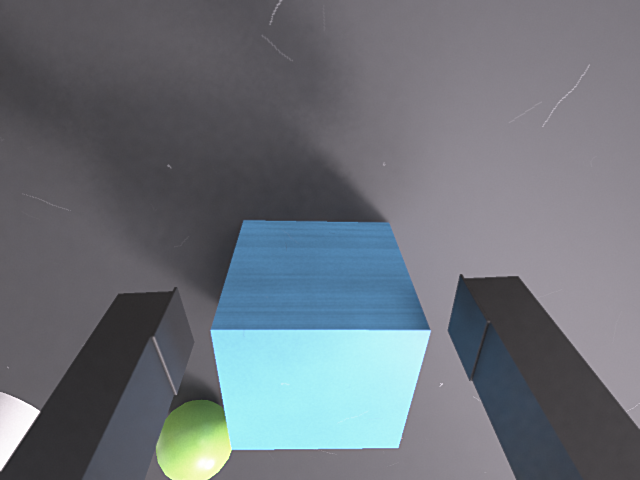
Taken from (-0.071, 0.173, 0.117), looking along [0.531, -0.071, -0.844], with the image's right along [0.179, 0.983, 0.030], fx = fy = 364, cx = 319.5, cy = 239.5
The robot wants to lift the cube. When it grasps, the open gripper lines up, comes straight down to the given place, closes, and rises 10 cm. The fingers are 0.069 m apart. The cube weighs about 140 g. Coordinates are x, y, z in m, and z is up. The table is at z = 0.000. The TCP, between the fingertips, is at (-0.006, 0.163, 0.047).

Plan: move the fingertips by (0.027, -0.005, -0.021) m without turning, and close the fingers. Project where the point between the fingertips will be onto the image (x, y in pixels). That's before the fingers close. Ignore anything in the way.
(316, 325)

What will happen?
It's held firmly, and lifts cleanly.
